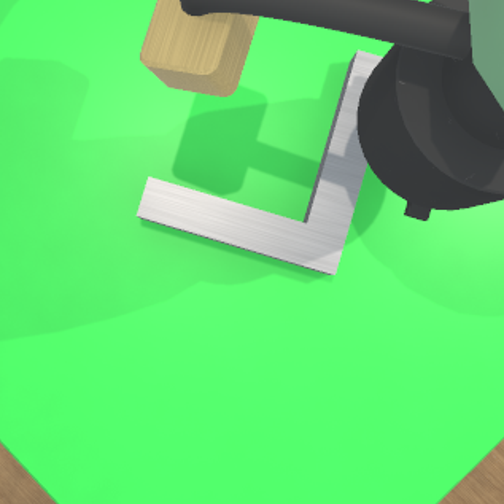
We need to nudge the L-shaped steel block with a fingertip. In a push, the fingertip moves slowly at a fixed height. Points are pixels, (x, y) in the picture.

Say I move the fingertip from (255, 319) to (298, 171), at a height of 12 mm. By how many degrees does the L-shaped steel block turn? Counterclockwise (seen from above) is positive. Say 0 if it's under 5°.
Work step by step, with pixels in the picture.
In the picture, it goes mostly up.
The center of mass is at (291, 188).
The push's line passes through the center of mass.
Pushing up, through the center of mass, slides it with almost no turn.
Answer: 0
